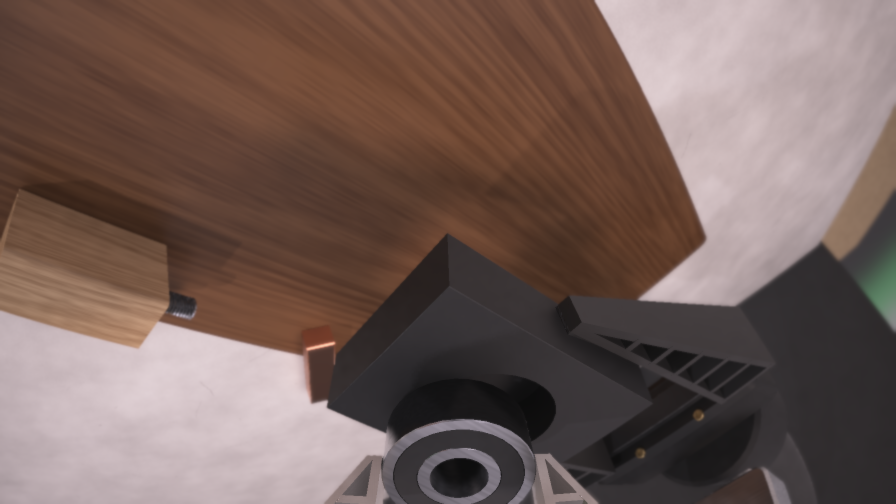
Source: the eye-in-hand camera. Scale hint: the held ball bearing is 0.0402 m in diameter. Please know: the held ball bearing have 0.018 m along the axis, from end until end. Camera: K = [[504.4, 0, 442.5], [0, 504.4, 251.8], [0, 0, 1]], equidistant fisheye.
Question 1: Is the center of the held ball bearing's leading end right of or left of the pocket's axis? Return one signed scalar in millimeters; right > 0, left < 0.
-8.9
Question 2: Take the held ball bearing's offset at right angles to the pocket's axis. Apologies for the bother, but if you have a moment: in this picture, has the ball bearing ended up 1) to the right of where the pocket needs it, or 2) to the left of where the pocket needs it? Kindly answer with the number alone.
2
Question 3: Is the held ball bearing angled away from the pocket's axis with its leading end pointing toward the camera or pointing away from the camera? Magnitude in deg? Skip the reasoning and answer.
away, 16°
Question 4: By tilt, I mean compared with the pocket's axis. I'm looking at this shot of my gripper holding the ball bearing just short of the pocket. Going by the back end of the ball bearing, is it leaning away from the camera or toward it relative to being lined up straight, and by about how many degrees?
Toward the camera, 16°
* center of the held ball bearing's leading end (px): (457, 435)
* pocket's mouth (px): (486, 418)
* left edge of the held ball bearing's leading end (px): (387, 439)
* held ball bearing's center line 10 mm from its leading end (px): (458, 459)
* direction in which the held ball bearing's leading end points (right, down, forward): [-0.01, -0.34, 0.94]
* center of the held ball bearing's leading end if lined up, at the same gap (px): (488, 434)
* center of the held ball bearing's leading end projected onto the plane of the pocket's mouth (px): (456, 420)
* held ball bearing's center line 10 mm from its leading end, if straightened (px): (458, 465)
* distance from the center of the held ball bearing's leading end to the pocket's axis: 8.9 mm
